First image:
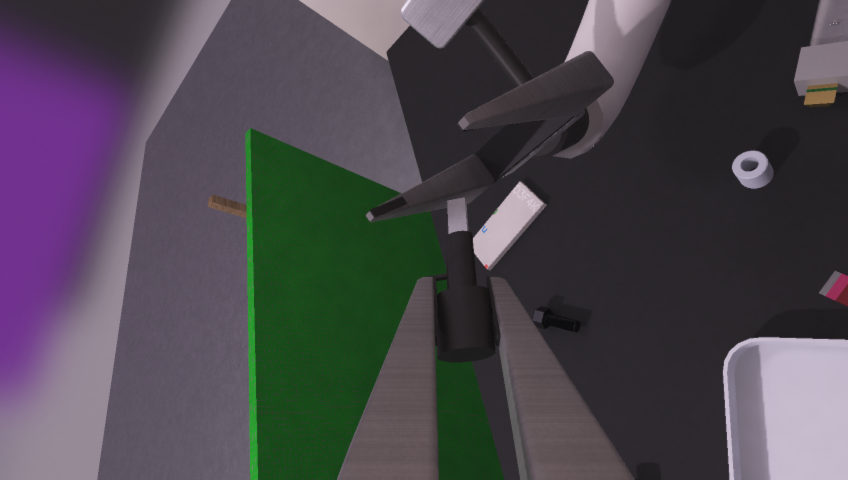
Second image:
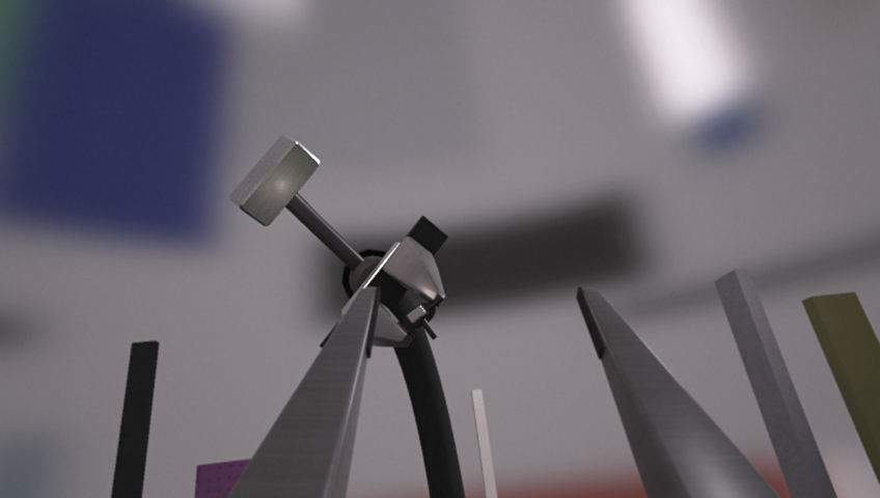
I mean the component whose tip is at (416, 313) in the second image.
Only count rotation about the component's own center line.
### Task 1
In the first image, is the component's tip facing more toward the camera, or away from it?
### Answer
Away
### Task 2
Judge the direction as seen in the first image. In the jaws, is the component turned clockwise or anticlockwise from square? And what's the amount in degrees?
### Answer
16 degrees anticlockwise
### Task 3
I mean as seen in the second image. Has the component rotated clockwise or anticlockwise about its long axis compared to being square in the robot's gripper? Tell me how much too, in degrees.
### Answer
16 degrees clockwise
